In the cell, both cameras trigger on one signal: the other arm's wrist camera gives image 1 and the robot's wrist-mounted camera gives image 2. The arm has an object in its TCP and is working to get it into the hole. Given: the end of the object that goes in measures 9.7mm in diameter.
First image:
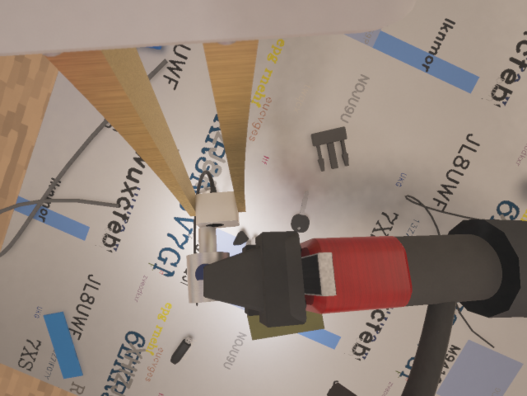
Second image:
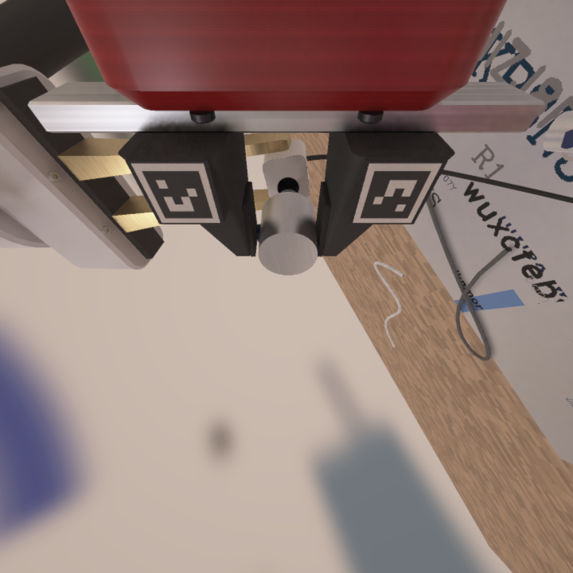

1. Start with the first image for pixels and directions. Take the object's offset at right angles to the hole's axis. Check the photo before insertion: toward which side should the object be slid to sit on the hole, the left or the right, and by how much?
The right, 4.3 mm

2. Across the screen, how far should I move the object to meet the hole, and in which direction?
4.3 mm to the right

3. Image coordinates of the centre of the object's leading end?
[207, 228]

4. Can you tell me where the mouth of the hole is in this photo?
[215, 225]

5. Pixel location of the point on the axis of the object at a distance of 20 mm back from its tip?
[208, 265]

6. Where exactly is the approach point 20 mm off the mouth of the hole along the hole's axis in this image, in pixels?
[216, 262]

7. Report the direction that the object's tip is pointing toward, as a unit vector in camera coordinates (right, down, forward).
[-0.09, -0.96, 0.27]

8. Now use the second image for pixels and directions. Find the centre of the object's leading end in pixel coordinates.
[288, 198]

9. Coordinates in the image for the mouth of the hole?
[288, 188]

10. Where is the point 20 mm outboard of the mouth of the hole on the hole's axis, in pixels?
[287, 214]

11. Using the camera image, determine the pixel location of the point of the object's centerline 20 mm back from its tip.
[288, 225]

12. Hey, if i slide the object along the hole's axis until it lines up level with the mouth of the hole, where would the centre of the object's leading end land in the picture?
[288, 196]

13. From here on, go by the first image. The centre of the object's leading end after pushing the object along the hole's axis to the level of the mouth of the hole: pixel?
[207, 225]

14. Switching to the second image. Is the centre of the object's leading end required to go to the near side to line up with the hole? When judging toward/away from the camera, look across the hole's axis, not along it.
yes

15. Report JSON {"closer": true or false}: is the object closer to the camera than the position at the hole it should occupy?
{"closer": false}
